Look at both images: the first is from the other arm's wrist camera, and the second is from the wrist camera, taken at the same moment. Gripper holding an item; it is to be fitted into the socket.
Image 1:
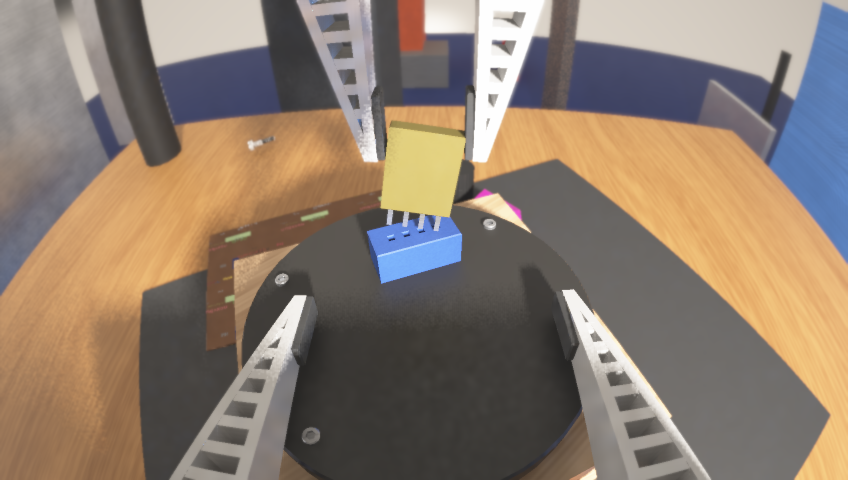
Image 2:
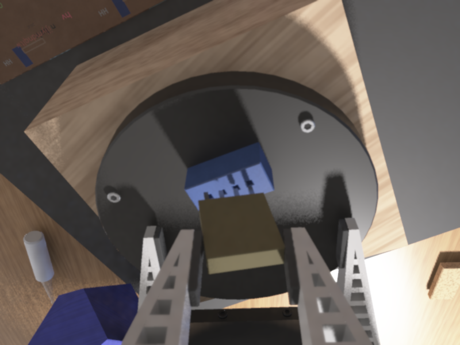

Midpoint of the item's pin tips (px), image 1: (412, 226)
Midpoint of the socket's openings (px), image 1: (413, 231)
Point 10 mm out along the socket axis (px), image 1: (412, 207)
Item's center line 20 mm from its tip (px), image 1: (421, 172)
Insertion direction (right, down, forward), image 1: [0.03, 0.74, 0.67]
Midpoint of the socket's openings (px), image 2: (229, 190)
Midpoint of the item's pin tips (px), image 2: (228, 191)
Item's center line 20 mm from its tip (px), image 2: (237, 228)
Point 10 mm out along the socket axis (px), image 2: (229, 209)
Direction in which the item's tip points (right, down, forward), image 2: [-0.16, -0.52, 0.84]
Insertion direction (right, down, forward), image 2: [0.00, -0.60, 0.80]
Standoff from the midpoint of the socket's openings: 0.0016 m
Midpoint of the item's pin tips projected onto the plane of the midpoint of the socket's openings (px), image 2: (228, 188)
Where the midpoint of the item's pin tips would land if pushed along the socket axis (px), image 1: (412, 230)
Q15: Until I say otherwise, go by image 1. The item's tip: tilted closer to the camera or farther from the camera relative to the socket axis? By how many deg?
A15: 4° closer
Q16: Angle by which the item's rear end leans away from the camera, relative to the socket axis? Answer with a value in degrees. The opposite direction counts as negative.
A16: 4
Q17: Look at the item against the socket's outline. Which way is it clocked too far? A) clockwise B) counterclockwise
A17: A
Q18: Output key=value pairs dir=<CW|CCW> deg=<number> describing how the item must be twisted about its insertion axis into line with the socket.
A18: dir=CCW deg=22
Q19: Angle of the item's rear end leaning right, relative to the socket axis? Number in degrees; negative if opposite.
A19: 10
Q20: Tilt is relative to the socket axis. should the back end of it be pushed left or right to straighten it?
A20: left
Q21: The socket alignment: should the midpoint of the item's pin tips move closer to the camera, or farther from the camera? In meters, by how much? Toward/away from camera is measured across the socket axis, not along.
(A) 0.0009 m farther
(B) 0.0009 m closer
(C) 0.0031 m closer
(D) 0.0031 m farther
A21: B
